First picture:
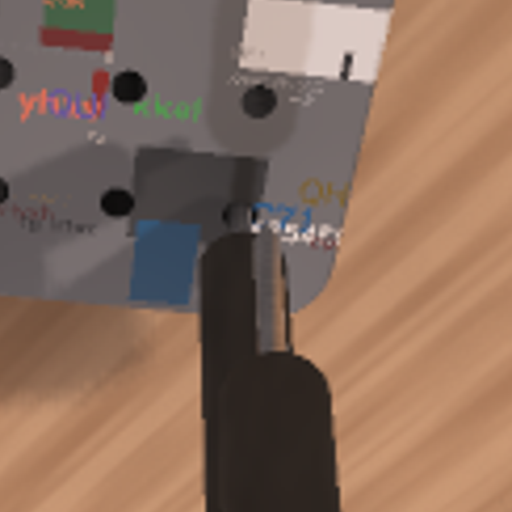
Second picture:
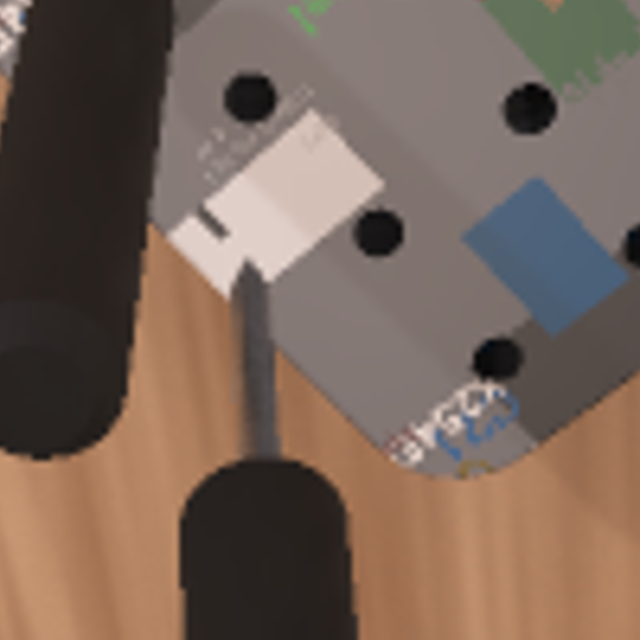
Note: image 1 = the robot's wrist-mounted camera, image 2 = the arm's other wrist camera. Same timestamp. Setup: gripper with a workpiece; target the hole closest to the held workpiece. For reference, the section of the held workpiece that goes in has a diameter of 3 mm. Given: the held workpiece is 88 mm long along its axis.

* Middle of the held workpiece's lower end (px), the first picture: [265, 222]
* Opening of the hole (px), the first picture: [259, 101]
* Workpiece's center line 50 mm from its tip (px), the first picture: [280, 501]
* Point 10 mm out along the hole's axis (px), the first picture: [262, 147]
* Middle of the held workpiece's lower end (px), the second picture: [248, 260]
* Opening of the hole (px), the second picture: [250, 98]
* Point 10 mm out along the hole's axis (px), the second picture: [245, 155]
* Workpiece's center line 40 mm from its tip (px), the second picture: [266, 584]
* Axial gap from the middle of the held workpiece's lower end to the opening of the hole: 26.3 mm
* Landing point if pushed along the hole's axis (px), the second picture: [259, 101]
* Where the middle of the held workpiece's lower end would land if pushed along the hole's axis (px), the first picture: [256, 96]

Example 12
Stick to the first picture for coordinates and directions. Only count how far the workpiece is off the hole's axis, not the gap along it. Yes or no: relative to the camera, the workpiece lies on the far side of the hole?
No

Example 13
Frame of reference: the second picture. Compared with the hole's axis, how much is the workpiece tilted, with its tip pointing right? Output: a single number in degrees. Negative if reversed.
-4

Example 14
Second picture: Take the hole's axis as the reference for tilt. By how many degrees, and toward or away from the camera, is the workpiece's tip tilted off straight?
2 degrees, toward the camera.
